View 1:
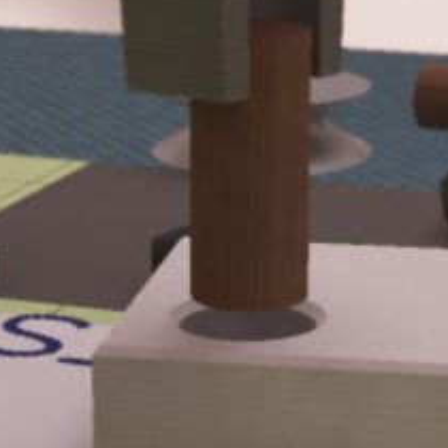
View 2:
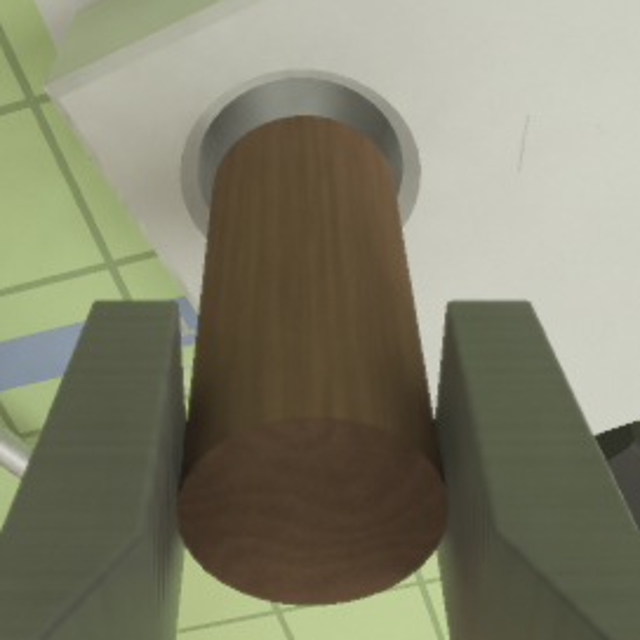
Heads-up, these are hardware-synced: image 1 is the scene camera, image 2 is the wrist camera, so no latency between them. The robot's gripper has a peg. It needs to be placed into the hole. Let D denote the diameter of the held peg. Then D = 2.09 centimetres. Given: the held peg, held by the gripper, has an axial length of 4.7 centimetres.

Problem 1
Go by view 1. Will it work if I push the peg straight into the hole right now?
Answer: Yes. It's lined up and straight, so guide it straight in.
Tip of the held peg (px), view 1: (249, 293)
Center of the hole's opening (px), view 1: (247, 315)
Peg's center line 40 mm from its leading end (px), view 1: (250, 71)
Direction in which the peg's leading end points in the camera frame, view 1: [-0.01, 0.98, 0.20]
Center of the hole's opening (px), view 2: (300, 180)
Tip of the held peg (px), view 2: (303, 197)
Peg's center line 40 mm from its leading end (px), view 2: (310, 448)
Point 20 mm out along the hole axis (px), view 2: (302, 279)
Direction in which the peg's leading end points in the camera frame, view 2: [-0.01, -0.55, 0.84]
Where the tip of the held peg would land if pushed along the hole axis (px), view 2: (303, 180)
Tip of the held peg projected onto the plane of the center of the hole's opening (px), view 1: (249, 314)
